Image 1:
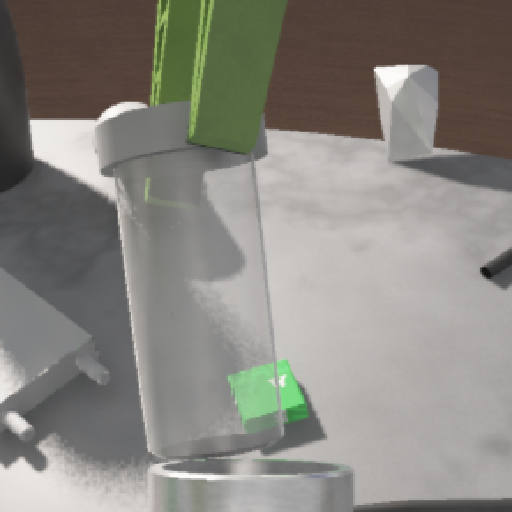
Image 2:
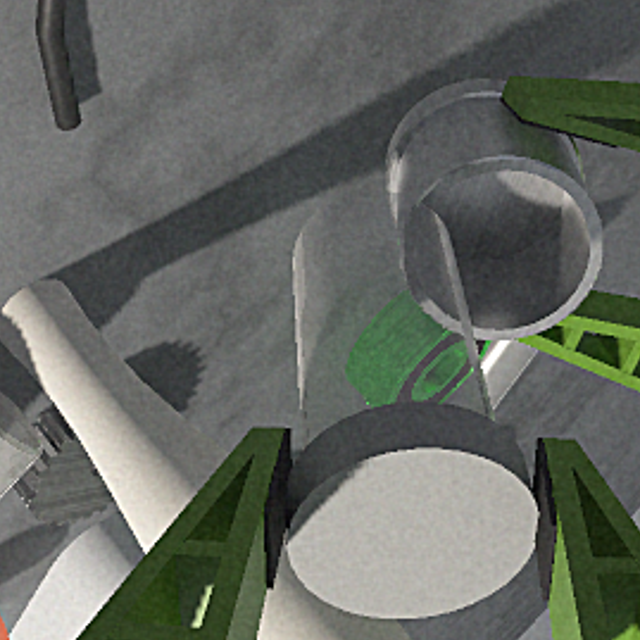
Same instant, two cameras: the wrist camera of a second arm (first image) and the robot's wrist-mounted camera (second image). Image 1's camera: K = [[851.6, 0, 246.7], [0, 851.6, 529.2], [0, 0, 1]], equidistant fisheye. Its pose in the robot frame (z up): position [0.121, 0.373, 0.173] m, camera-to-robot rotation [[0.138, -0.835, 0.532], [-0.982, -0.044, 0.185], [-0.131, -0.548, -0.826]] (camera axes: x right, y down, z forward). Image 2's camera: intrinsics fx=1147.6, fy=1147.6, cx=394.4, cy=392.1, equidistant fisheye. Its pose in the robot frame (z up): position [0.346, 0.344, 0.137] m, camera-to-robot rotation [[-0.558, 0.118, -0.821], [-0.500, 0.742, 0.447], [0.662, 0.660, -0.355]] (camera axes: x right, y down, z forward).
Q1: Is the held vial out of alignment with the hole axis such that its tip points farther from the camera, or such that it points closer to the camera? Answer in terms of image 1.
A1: farther

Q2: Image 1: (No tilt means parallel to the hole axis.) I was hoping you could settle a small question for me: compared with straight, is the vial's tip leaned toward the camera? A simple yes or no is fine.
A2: No

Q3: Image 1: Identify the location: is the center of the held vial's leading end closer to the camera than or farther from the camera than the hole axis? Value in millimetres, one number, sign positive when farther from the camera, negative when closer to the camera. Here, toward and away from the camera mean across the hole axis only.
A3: 18.6
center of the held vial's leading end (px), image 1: (216, 446)
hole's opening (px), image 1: (250, 466)
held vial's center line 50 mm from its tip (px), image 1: (182, 152)
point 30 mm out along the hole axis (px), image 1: (251, 264)
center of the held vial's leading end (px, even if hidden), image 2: (372, 255)
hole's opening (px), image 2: (503, 253)
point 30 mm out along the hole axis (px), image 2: (529, 356)
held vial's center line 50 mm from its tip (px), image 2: (409, 504)
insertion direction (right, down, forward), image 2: [-0.03, -0.54, 0.84]
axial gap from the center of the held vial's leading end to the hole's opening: 1.8 mm
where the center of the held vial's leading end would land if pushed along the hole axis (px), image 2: (372, 250)
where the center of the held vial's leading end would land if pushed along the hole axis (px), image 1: (216, 456)

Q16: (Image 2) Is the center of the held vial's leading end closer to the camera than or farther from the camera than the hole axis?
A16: closer

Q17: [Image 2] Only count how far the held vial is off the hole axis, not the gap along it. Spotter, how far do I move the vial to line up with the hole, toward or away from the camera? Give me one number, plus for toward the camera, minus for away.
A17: -3.5 mm
